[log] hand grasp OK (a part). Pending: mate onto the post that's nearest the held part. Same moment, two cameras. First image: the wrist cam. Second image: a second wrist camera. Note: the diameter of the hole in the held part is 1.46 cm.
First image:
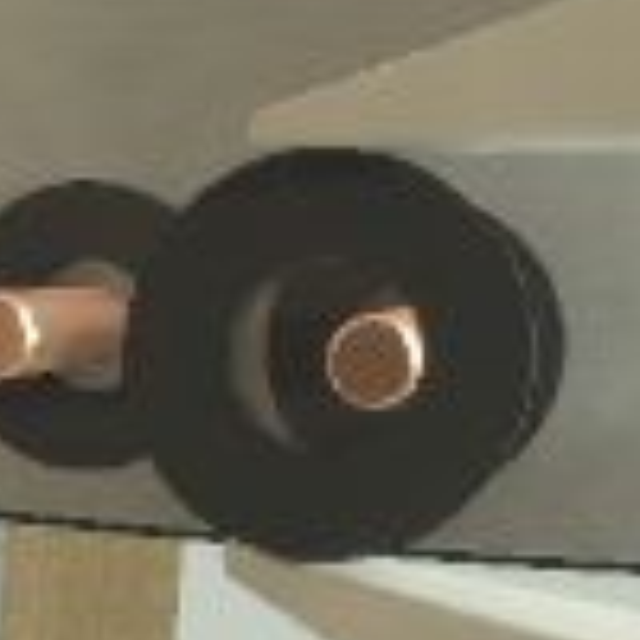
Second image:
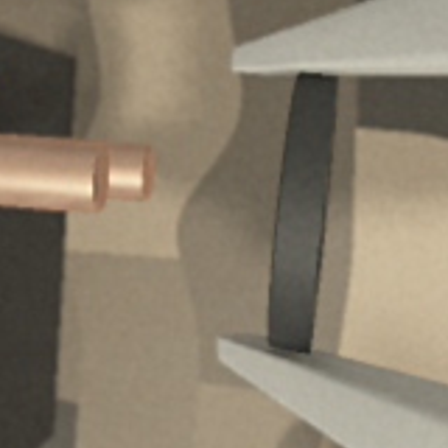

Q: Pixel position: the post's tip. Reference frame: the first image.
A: (372, 362)
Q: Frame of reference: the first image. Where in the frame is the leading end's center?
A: (333, 354)
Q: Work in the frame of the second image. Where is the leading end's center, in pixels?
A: (284, 207)
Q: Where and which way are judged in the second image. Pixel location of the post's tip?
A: (104, 179)
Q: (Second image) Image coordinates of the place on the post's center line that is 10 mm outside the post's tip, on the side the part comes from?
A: (188, 185)
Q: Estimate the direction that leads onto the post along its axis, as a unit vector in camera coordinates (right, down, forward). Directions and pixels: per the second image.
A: [-0.96, -0.04, 0.29]
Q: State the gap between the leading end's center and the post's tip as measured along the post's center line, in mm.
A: 21
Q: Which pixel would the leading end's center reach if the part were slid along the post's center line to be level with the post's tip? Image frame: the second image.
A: (103, 192)
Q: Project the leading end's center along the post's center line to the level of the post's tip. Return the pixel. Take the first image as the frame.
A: (369, 343)
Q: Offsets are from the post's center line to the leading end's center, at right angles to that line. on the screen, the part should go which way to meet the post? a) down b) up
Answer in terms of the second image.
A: b
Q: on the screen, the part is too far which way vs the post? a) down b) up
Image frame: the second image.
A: a
